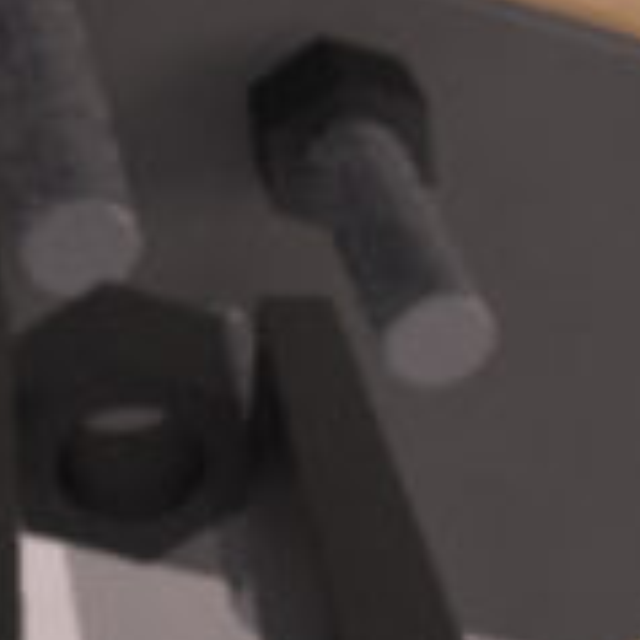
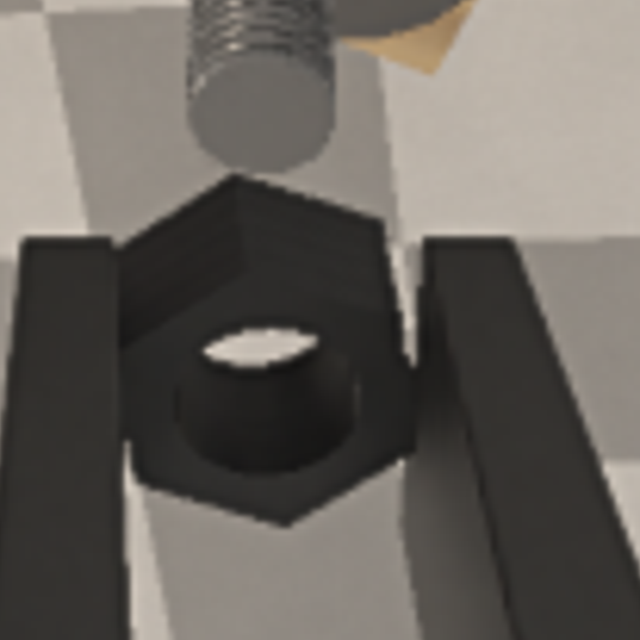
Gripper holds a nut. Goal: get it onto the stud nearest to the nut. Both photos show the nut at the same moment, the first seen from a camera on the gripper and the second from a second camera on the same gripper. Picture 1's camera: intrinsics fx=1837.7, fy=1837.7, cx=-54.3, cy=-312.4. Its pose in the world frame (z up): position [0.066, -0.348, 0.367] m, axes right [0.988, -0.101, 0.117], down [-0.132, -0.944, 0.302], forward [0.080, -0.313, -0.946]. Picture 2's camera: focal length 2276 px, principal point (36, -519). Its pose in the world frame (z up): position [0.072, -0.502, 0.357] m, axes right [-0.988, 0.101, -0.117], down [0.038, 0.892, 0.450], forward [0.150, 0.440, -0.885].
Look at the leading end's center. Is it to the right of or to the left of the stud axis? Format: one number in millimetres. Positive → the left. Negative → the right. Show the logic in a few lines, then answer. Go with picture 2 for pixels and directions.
Leading end at (253, 294), stud at (261, 117)
Gap along the axis ≈ 12.0 mm
Pushed straight on, it lands at (253, 128)
Its miss has a component of 8.2 px to the left
Scale that way ≈ 19.54 px/mm
Offset = 8.2 / 19.54 = 0.4 mm
=> 0.4
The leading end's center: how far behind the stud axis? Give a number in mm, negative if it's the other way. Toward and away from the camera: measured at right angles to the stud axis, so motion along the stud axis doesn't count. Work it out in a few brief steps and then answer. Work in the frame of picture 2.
Picture 2: leading end at (253, 294), stud at (261, 117)
Picture 1: leading end at (119, 376), stud at (80, 251)
Let g be the gap along the axis, d the offset away from picture 2's camera, and s the offset to the right in picture 2
s ≈ -0.4 mm
In picture 2 it looks 8.0 mm out along the axis: 0.61 g + 0.79 d = 8.0
In picture 1 it looks 7.3 mm out along the axis: 0.64 g - 0.75 d - 0.13 s = 7.3
Solving: g = 12.2 mm, d = 0.7 mm
=> 0.7
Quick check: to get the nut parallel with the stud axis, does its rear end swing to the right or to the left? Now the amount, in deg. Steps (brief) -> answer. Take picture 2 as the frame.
Leading end at (253, 294)
10 mm back along its center line: (273, 461)
If it were straight, that would be at (253, 460)
The difference has a component of 20.7 px to the right
At about 23.61 px/mm, that's 20.7 / 23.61 = 0.9 mm
Its rear end leans asin(0.9 / 10) = 5° that way, so its leading end points to the left
=> Left, 5°
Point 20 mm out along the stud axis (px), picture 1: (137, 493)
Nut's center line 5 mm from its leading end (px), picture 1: (127, 441)
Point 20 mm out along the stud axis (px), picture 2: (262, 412)
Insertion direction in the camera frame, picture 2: [0.09, -0.38, 0.92]
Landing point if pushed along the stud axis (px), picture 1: (87, 241)
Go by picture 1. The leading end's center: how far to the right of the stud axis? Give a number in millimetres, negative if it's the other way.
0.5
